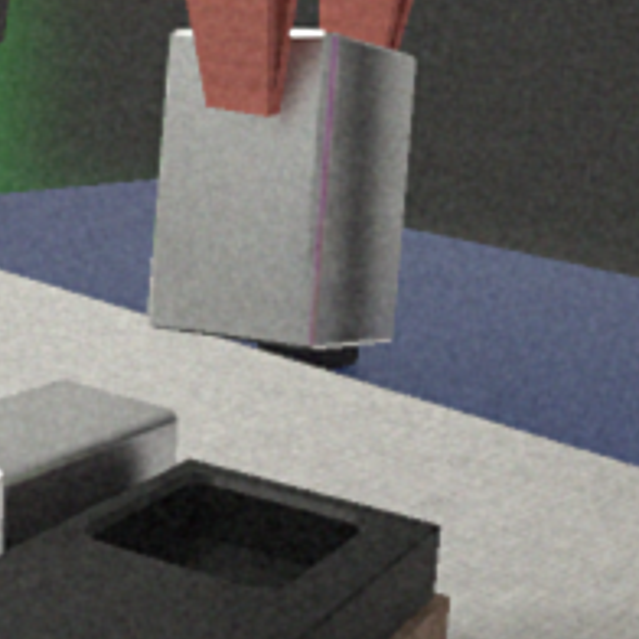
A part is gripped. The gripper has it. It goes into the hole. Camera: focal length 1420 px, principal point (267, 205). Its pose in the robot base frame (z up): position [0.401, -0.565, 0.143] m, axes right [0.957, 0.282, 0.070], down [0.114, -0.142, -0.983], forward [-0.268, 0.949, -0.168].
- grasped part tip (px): (272, 334)
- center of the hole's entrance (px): (229, 525)
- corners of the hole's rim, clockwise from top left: (82, 532), (195, 472), (368, 519), (270, 590)
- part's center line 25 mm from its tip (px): (282, 210)
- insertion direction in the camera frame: [-0.07, 0.98, 0.17]
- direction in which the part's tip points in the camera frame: [-0.08, 1.00, 0.00]
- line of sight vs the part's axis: 84.7°
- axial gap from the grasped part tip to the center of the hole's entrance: 39.5 mm
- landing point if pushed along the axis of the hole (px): (258, 520)

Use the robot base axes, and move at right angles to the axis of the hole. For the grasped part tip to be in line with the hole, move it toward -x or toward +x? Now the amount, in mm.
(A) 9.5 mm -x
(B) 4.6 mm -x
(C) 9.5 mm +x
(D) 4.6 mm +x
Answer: B

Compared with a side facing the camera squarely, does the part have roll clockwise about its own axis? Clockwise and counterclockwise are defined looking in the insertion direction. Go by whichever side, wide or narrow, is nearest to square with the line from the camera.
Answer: yes

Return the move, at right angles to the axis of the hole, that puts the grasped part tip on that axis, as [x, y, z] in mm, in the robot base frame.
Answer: [-4.6, -5.5, 0.0]

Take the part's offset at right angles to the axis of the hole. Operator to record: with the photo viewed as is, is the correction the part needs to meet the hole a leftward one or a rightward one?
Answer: Leftward

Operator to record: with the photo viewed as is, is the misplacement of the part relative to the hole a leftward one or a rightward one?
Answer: Rightward

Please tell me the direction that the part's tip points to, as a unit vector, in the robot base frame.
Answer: [0.03, -0.16, -0.99]

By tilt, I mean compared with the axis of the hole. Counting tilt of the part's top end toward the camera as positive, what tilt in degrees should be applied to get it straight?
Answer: 9.5°

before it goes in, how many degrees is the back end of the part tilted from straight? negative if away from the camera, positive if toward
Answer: -9.5°

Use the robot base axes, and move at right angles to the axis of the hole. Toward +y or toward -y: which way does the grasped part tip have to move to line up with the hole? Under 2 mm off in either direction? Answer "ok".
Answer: -y

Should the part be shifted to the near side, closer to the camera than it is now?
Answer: Yes

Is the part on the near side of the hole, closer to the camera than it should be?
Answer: No
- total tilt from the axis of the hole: 9.5°
